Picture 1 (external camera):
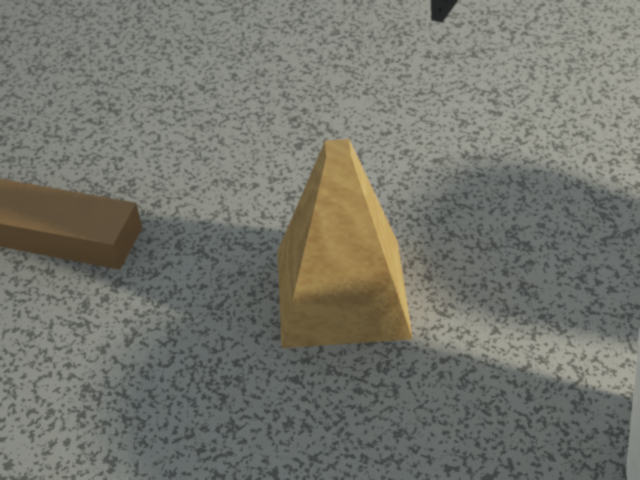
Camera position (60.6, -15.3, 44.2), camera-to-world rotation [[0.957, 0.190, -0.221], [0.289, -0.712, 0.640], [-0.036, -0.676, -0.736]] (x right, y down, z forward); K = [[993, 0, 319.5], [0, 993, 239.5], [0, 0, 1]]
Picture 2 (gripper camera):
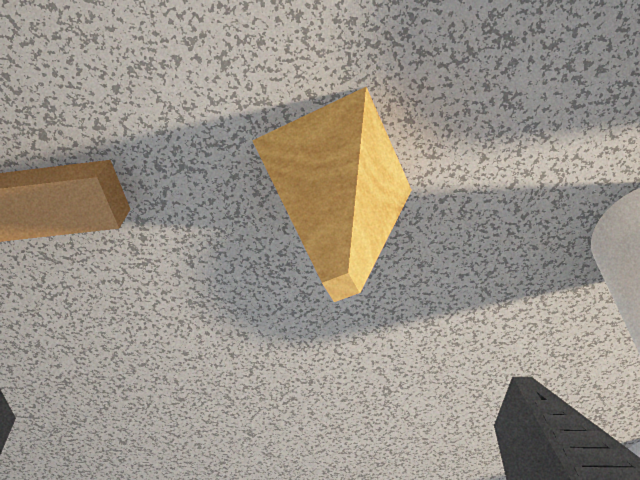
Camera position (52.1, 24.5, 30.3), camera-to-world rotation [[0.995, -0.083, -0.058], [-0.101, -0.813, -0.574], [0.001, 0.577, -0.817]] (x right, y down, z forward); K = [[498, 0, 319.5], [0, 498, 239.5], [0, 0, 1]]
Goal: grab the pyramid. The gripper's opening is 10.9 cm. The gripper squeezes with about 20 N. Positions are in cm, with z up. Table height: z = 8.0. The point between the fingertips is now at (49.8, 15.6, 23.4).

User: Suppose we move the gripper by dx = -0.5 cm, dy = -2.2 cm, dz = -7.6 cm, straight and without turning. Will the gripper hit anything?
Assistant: No

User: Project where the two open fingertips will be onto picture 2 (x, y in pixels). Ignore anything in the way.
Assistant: (124, 260) and (419, 266)

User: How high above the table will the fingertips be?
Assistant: 7.8 cm

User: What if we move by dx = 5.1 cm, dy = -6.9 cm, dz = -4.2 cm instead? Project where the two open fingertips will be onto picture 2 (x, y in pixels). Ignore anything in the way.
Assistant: (289, 410) and (589, 414)

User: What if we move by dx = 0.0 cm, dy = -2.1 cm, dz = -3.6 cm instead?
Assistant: (97, 339) and (459, 345)
